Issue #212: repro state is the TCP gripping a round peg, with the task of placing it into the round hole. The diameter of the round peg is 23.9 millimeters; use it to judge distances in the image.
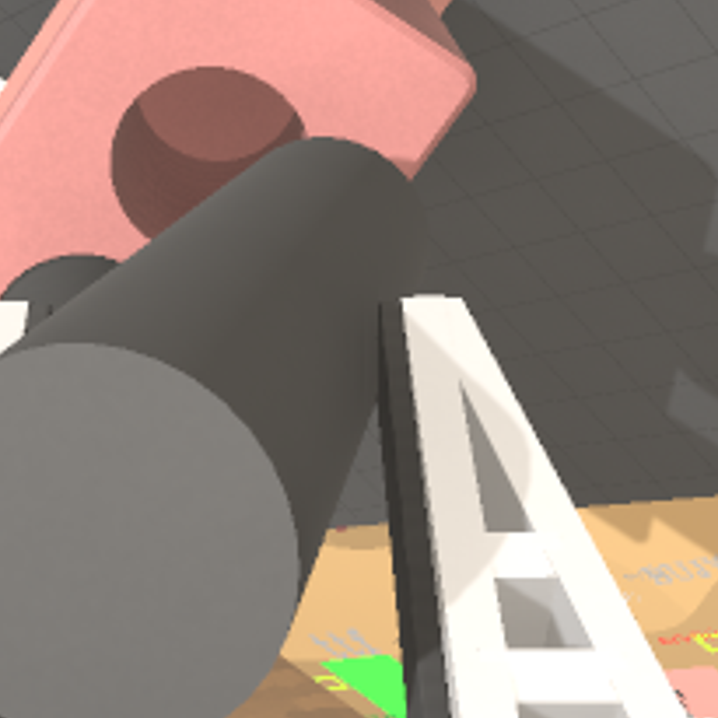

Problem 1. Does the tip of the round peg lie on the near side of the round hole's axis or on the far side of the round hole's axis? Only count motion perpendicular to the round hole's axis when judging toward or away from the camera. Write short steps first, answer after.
Tip at [325, 238], round hole at [211, 165]
Gap along the axis ≈ 12.1 mm
Pushed straight in, it lands at [320, 206]
Its miss has a component of 44.8 px to the far side
Scale that way ≈ 7.75 px/mm
Offset = 44.8 / 7.75 = 5.8 mm
Answer: far side
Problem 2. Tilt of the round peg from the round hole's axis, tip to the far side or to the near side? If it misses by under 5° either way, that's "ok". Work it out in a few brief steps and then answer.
Tip at [325, 238]
50 mm back along its center line: [239, 352]
If it were straight, that would be at [355, 439]
The difference has a component of 83.2 px to the near side
At about 11.0 px/mm, that's 83.2 / 11.0 = 7.6 mm
Its back end leans asin(7.6 / 50) = 9° that way, so its tip points to the far side
Answer: far side
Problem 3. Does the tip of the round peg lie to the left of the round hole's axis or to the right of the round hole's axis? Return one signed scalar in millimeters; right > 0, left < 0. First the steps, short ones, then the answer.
Tip at [325, 238], round hole at [211, 165]
Gap along the axis ≈ 12.1 mm
Pushed straight in, it lands at [320, 206]
Its miss has a component of 108.0 px right
Scale that way ≈ 8.13 px/mm
Offset = 108.0 / 8.13 = 13.3 mm
Answer: +13.3
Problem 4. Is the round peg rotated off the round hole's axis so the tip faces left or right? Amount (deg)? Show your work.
Tip at [325, 238]
50 mm back along its center line: [239, 352]
If it were straight, that would be at [355, 439]
The difference has a component of 112.2 px left
At about 11.97 px/mm, that's 112.2 / 11.97 = 9.4 mm
Its back end leans asin(9.4 / 50) = 11° that way, so its tip points right
Answer: right, 11°
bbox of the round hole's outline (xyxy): [110, 66, 312, 260]
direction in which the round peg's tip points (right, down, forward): [0.23, -0.10, 0.97]
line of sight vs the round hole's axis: 17°
